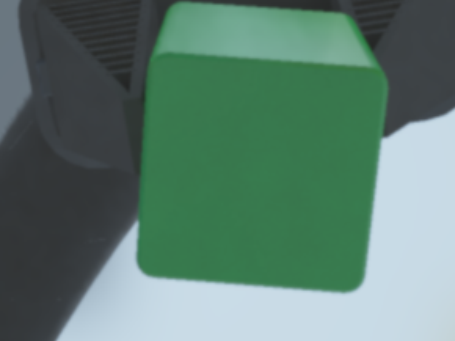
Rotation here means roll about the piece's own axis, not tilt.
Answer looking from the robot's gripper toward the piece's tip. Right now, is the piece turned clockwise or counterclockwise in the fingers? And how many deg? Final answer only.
13 deg counterclockwise
